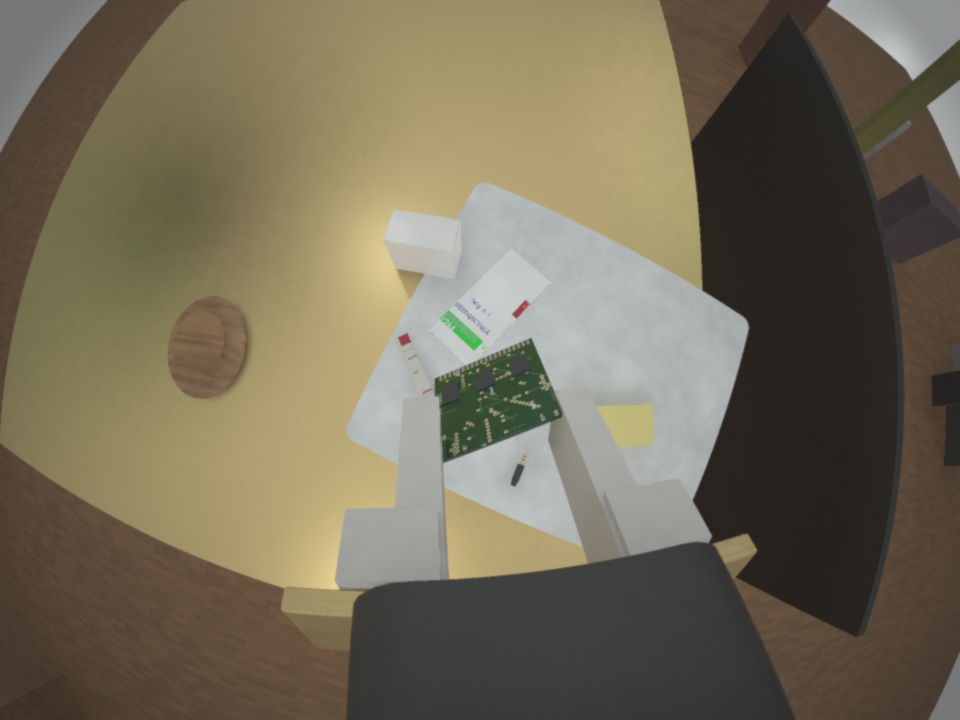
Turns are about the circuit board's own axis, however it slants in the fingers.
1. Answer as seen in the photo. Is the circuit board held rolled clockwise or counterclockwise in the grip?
counterclockwise
